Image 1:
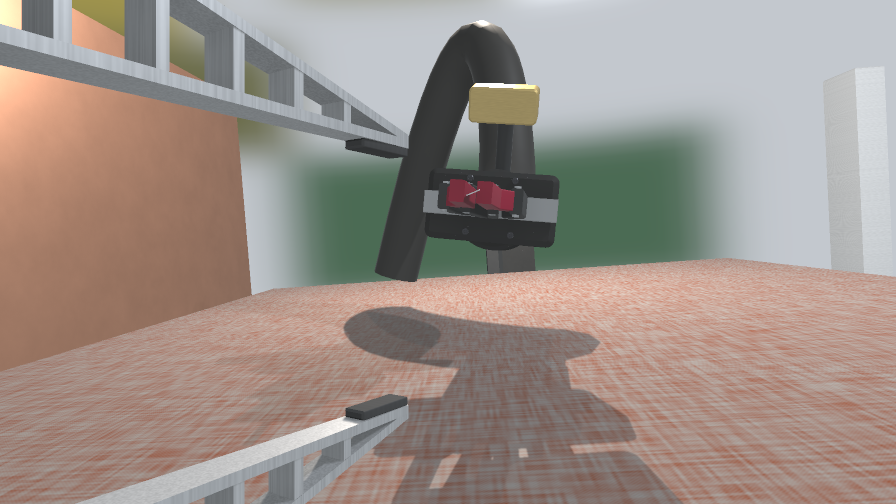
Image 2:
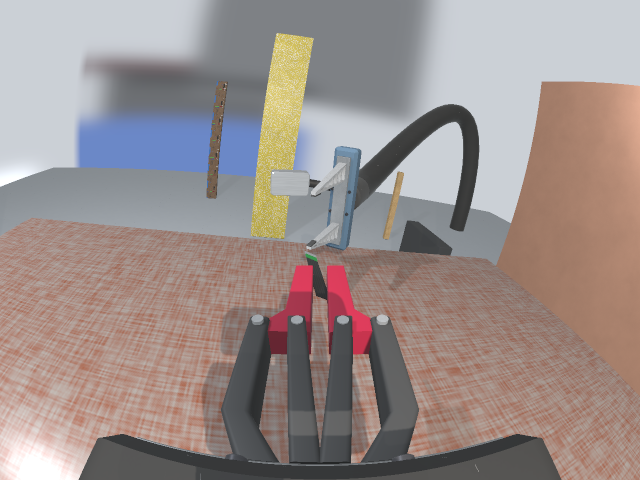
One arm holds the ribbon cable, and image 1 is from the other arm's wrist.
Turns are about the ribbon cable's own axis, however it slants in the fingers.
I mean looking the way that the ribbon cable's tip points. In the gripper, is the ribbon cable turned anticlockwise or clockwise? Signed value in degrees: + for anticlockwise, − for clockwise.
-27

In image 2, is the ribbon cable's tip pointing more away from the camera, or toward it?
Away

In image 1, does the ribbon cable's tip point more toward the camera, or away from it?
Toward

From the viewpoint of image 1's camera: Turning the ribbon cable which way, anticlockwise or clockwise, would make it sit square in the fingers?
Clockwise
